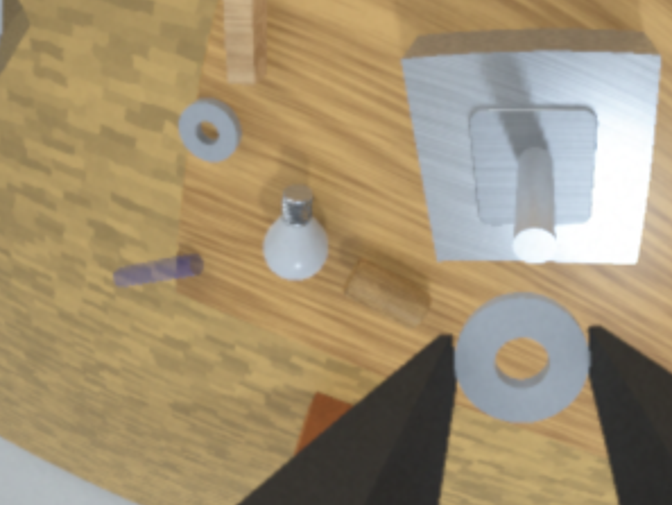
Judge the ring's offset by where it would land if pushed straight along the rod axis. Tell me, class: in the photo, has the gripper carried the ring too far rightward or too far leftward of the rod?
It has carried it too far leftward.
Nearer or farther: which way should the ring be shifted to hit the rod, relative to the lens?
Nearer
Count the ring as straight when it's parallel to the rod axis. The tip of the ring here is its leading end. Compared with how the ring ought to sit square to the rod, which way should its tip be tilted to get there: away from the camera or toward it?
Toward it
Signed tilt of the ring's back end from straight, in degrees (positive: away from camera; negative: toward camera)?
-29°
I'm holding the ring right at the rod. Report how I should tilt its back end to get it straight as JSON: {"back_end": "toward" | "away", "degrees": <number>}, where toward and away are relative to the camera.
{"back_end": "away", "degrees": 29}
